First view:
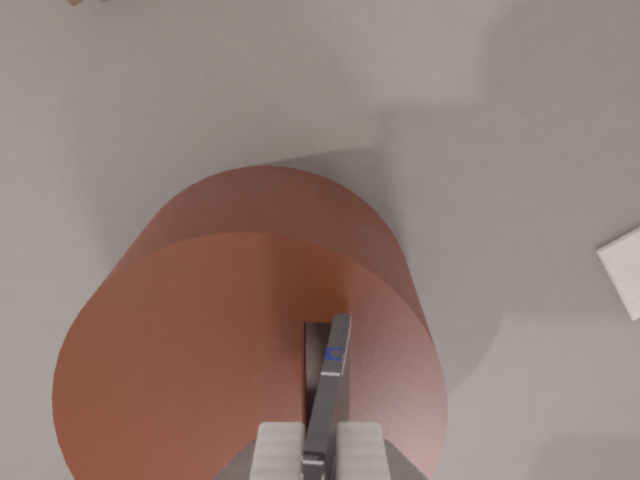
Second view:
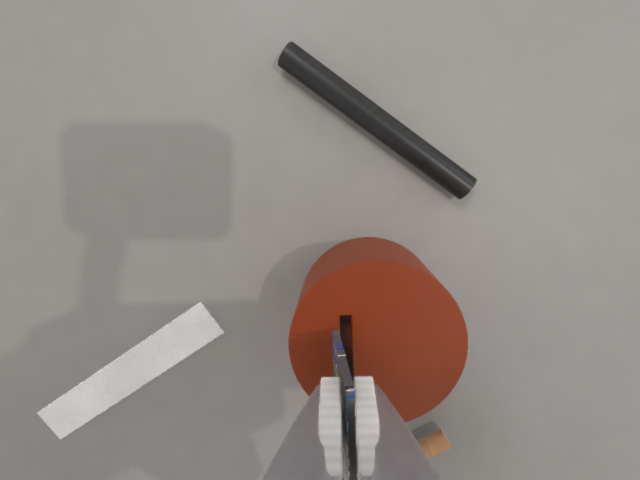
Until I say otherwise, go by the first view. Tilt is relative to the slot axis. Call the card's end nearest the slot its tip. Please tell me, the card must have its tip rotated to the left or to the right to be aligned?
To the left.

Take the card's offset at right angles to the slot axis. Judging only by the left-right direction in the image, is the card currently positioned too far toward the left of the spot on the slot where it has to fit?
No

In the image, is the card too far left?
No

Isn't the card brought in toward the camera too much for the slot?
Yes
